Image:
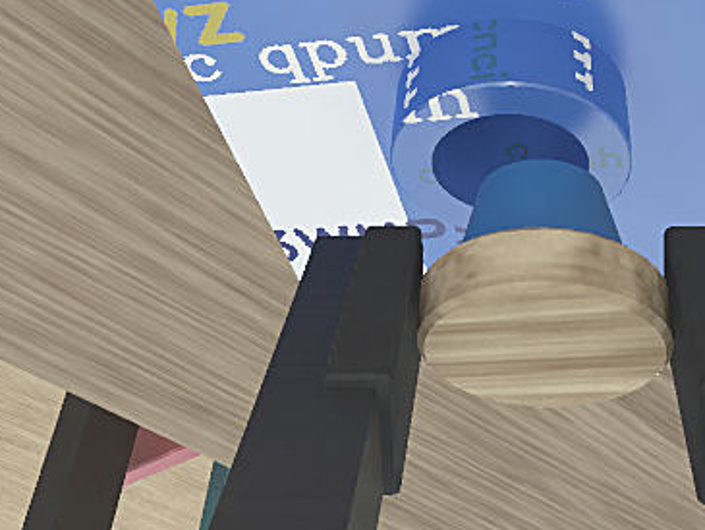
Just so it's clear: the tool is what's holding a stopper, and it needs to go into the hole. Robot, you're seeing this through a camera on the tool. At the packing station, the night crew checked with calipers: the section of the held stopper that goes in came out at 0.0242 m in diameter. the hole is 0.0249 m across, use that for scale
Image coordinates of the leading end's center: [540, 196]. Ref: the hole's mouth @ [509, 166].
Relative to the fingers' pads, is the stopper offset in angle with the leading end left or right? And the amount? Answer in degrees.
0°
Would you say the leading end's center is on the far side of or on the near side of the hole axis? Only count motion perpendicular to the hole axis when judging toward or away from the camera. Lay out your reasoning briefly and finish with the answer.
Leading end at [540, 196], hole at [509, 166]
Gap along the axis ≈ 9.1 mm
Pushed straight in, it lands at [539, 148]
Its miss has a component of 17.4 px to the near side
Scale that way ≈ 4.07 px/mm
Offset = 17.4 / 4.07 = 4.3 mm
=> Near side
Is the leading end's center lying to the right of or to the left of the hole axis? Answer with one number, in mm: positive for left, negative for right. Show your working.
Leading end at [540, 196], hole at [509, 166]
Gap along the axis ≈ 9.1 mm
Pushed straight in, it lands at [539, 148]
Its miss has a component of 30.0 px right
Scale that way ≈ 6.43 px/mm
Offset = 30.0 / 6.43 = 4.7 mm
=> -4.7
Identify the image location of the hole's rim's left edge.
[431, 165]
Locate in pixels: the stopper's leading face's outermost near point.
[541, 159]
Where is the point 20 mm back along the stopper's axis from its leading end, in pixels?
[543, 320]
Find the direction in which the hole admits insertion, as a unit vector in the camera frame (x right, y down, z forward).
[0.07, -0.68, 0.73]
